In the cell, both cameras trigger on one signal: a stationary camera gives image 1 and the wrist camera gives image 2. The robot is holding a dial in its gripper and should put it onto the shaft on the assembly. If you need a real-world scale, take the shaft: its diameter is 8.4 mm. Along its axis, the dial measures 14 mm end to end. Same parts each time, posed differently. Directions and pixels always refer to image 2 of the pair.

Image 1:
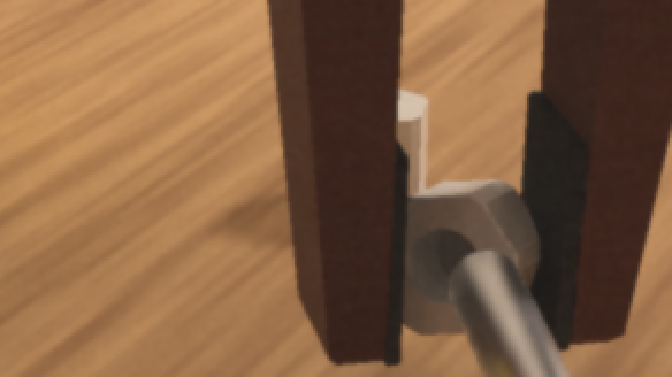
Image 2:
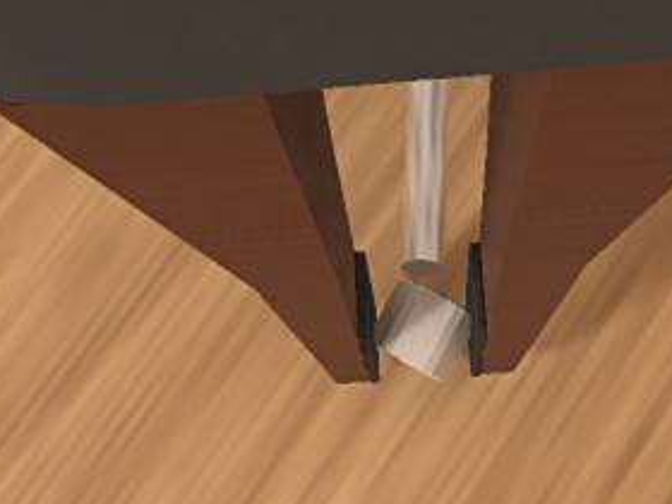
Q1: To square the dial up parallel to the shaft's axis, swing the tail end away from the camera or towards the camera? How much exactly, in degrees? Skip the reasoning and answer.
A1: 14° towards
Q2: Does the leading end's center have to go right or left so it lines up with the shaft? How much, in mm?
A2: 3.6 mm left
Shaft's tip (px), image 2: (421, 268)
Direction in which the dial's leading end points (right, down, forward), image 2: [0.47, -0.88, -0.08]
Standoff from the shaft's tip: 6.3 mm

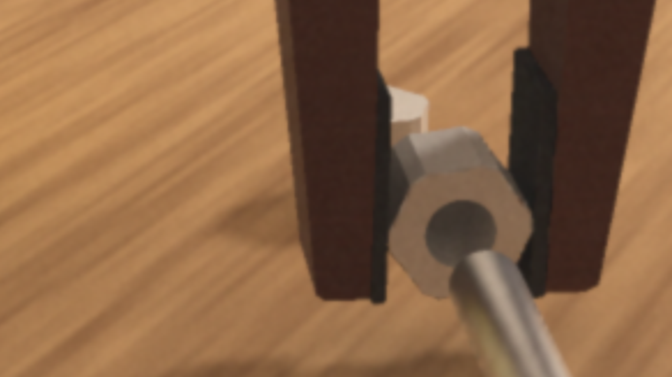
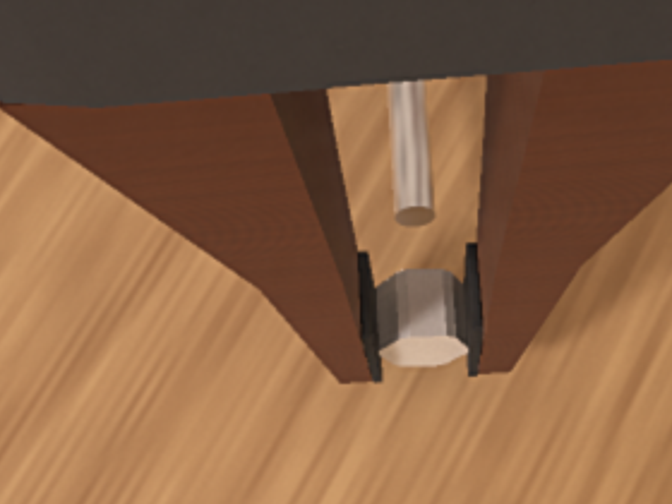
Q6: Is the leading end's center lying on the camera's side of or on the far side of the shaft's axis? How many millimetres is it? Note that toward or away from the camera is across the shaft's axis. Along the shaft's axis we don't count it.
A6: 0.0 mm
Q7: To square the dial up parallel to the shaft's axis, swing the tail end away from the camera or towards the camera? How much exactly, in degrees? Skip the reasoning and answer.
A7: 0°
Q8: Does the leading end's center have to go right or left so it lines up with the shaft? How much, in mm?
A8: 0.0 mm
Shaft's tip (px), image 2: (415, 216)
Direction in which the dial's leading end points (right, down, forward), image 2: [-0.05, -0.97, 0.23]
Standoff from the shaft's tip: 15.4 mm

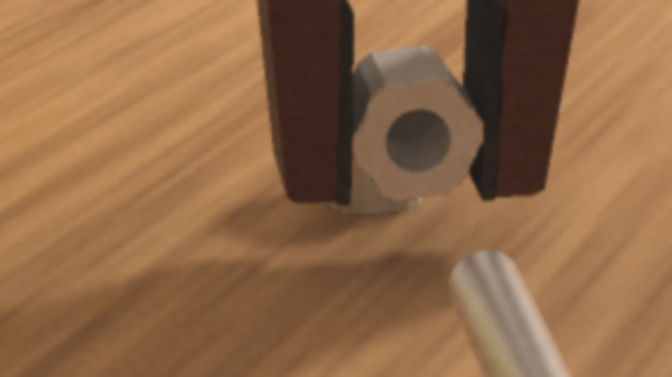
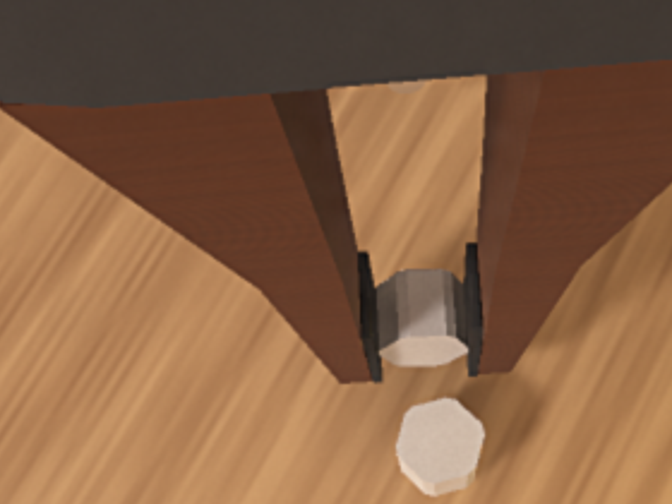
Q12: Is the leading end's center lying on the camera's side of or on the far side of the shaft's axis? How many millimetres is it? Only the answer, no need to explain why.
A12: 0.1 mm to the camera's side
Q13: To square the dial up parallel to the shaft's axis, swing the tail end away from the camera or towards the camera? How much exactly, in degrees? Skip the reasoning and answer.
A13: 0°
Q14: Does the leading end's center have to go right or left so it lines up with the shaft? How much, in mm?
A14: 0.0 mm
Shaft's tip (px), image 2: (406, 80)
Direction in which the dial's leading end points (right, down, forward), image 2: [-0.05, -0.97, 0.23]
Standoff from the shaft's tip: 47.6 mm

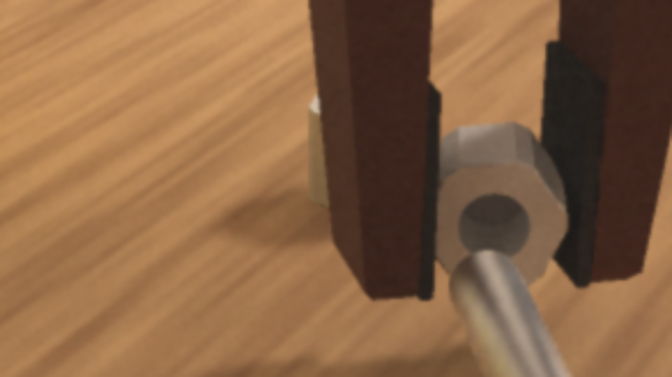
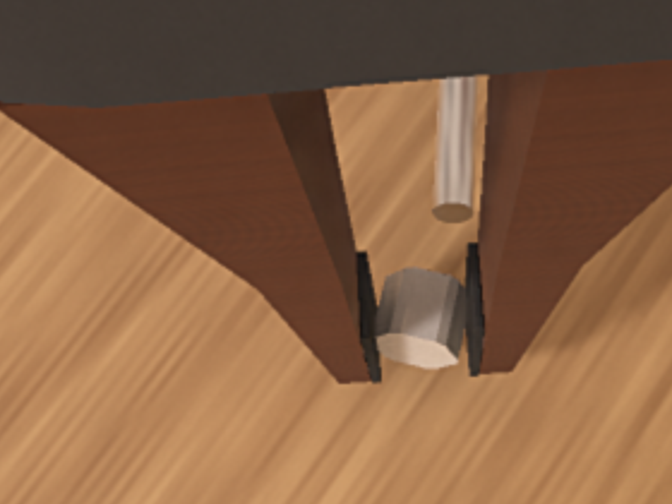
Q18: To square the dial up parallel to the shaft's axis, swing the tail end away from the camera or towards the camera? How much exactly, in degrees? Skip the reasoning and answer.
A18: 0°
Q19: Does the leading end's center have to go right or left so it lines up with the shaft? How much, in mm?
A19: 4.3 mm right
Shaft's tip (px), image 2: (453, 213)
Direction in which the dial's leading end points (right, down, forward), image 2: [0.22, -0.95, 0.21]
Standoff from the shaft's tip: 16.6 mm
